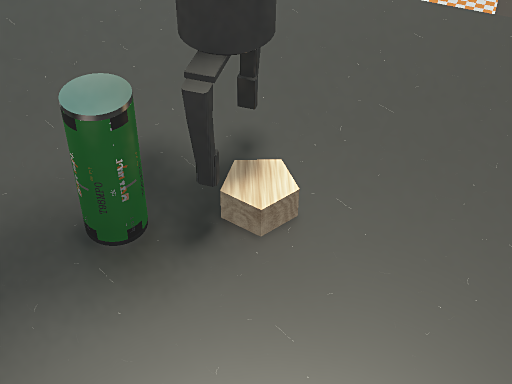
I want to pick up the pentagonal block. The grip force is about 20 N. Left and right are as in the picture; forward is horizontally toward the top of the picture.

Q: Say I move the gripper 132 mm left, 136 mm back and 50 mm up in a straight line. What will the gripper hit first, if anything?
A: The can
